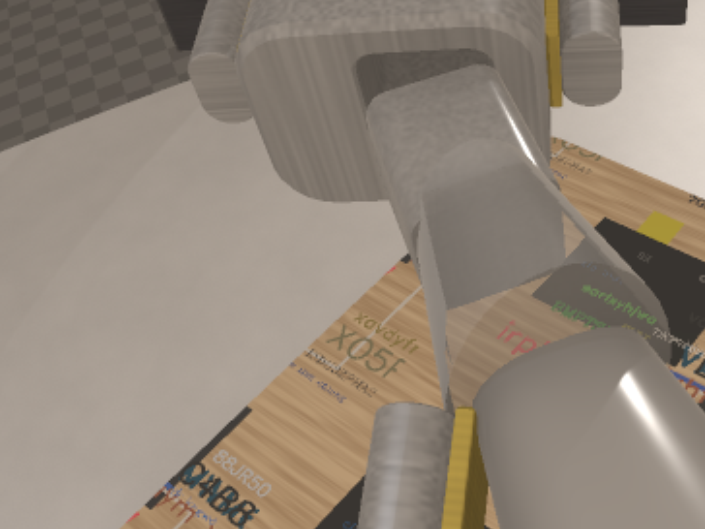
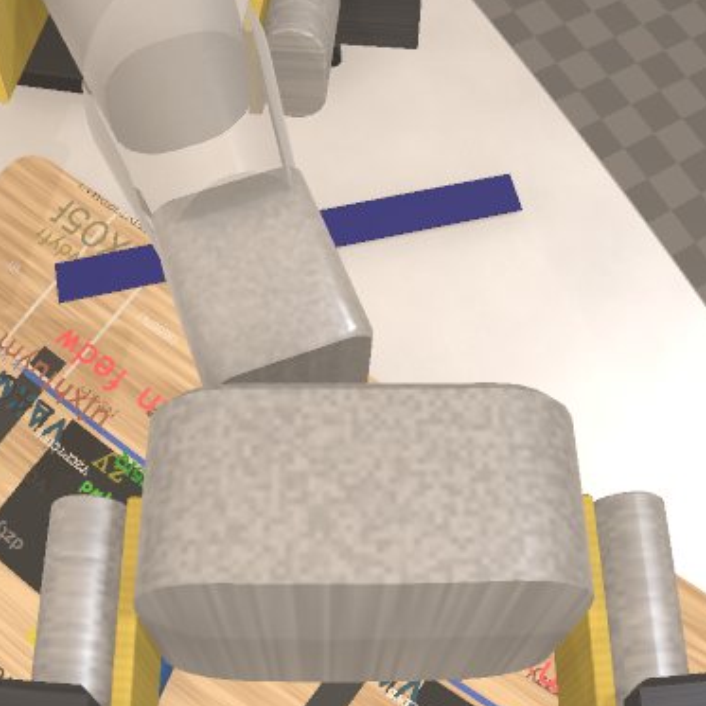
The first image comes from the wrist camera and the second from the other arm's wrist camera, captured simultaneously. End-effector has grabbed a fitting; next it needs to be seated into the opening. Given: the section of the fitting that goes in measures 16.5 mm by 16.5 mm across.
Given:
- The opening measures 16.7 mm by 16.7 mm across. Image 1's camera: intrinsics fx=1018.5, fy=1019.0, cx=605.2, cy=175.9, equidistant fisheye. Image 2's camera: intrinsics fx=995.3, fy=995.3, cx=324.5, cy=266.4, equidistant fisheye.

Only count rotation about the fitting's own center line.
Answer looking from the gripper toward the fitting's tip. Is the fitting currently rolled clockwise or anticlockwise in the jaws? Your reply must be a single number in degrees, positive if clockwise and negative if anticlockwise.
-2
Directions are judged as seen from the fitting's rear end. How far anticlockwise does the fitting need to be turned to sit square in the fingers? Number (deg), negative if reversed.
-2
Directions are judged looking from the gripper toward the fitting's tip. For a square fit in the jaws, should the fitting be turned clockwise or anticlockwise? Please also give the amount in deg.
2° clockwise
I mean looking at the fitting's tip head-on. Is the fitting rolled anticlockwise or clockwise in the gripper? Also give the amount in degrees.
2° clockwise
